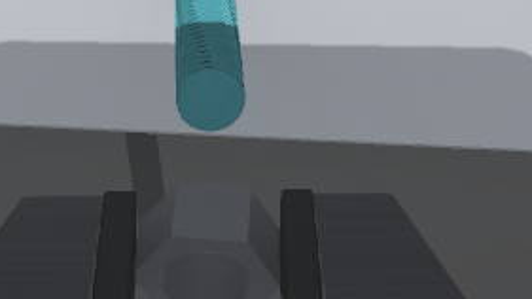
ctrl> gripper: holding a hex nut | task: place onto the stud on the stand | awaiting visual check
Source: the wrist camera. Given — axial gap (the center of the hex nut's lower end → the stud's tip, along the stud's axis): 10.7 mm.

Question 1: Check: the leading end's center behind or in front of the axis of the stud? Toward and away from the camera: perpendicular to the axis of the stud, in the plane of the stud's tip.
behind
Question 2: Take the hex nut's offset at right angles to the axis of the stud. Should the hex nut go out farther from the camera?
No
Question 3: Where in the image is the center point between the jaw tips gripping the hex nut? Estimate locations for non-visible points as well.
(208, 223)
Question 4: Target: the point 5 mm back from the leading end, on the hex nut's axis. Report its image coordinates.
(205, 280)
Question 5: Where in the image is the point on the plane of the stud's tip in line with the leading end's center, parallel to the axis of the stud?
(207, 148)
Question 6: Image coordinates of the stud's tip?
(210, 102)
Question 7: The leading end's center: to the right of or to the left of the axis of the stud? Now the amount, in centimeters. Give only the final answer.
0.0 cm
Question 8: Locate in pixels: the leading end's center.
(211, 224)
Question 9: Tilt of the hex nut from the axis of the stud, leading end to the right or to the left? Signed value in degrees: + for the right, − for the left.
6.8
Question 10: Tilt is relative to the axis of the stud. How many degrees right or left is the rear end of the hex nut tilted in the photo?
6.8° left.
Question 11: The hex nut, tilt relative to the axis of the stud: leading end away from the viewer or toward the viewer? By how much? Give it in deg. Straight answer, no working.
16.2° toward
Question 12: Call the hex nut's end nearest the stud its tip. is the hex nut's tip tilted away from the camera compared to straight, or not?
no
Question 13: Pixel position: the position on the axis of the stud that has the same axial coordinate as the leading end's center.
(215, 173)
